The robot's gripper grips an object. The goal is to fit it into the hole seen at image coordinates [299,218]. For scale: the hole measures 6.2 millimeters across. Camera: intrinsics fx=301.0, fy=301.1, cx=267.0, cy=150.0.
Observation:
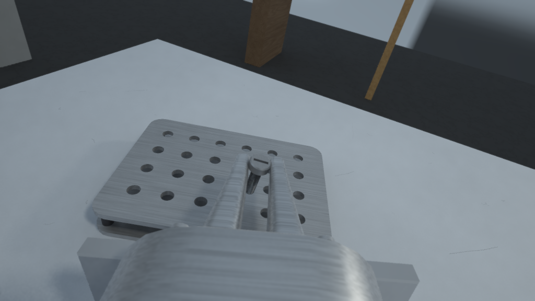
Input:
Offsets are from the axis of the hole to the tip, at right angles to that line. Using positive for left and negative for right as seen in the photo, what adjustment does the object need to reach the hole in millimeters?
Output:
-26.3 mm
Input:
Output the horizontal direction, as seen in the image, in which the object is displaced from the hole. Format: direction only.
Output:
left
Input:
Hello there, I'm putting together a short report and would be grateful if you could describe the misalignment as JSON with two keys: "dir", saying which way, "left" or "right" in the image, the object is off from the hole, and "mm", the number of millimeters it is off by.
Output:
{"dir": "left", "mm": 26.3}
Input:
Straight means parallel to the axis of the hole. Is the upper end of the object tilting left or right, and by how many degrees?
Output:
Right, 8 degrees
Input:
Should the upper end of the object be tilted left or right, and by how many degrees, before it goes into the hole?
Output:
Left, 8 degrees
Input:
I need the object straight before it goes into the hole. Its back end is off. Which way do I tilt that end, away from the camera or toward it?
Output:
Away from the camera.
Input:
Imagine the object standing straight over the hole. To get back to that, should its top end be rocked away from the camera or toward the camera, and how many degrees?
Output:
Away from the camera, 5 degrees.
